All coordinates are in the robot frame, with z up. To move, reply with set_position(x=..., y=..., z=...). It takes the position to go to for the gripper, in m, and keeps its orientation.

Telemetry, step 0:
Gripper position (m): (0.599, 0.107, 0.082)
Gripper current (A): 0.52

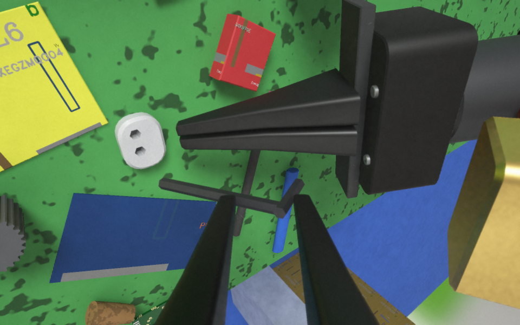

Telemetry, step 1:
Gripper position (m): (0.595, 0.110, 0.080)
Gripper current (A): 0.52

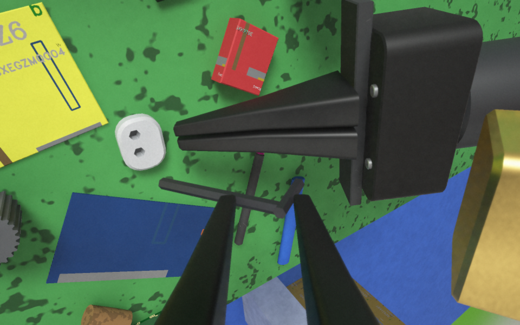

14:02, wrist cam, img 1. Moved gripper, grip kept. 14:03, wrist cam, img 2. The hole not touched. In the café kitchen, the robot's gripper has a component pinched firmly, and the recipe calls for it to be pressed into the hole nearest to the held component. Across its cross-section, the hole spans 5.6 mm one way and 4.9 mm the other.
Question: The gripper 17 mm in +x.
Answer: set_position(x=0.612, y=0.110, z=0.080)

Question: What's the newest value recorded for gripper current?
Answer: 0.52 A
